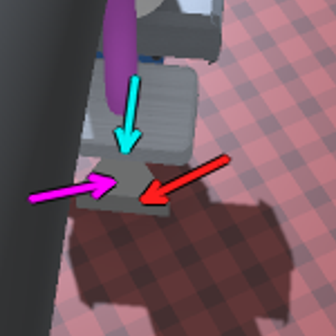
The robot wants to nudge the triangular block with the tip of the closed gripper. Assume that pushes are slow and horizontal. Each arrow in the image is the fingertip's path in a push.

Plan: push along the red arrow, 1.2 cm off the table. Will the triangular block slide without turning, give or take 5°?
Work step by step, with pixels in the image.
The push goes from [225, 159] to [144, 199].
In the image, it goes mostly left.
The center of mass is at [122, 182].
The push's line passes below the center of mass.
Pushing left, below the center of mass, turns it clockwise.
Answer: No.
